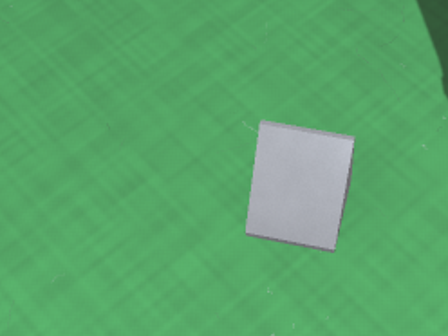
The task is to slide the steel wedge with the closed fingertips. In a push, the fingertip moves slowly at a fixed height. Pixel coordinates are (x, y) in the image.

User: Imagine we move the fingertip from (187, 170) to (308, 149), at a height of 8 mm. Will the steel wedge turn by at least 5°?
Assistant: Yes.
